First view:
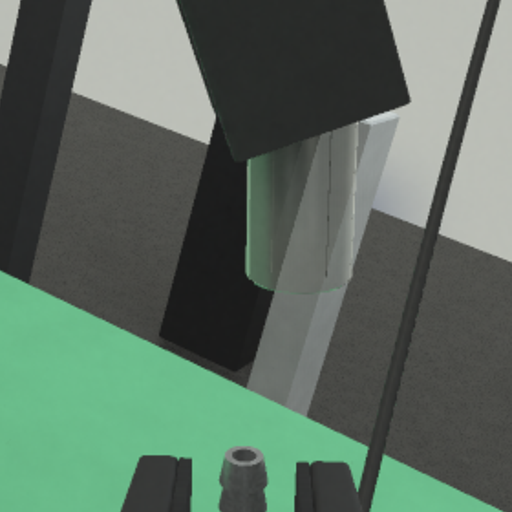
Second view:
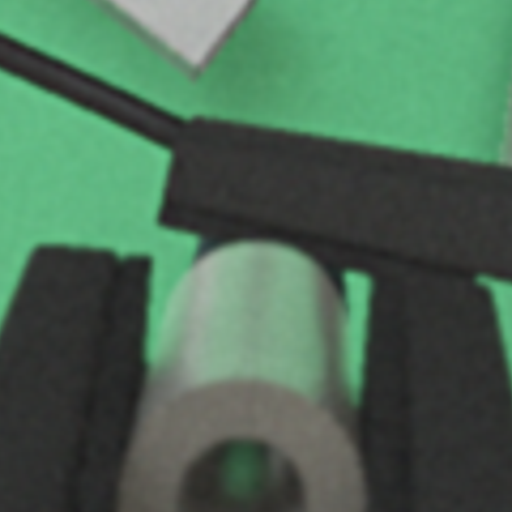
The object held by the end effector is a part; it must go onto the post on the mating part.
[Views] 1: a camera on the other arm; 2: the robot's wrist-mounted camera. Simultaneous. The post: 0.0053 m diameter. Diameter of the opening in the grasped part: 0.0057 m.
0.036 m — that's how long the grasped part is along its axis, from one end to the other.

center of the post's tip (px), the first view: (244, 455)
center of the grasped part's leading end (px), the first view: (298, 275)
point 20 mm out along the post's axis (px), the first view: (249, 279)
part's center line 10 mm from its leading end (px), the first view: (301, 181)
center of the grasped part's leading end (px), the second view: (255, 337)
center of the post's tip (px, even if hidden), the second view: (260, 360)
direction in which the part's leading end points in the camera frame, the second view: [0.02, 0.08, 1.00]
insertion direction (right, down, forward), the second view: [0.02, 0.10, 1.00]
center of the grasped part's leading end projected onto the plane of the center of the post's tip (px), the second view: (262, 279)
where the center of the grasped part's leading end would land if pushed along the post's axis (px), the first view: (291, 452)
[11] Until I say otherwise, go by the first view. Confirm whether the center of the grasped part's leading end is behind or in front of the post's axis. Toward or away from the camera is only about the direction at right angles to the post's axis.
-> behind
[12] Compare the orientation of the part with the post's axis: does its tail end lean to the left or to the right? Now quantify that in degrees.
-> 1° left
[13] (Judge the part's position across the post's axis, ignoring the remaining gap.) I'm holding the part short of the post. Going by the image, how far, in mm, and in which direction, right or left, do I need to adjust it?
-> 5.0 mm, left
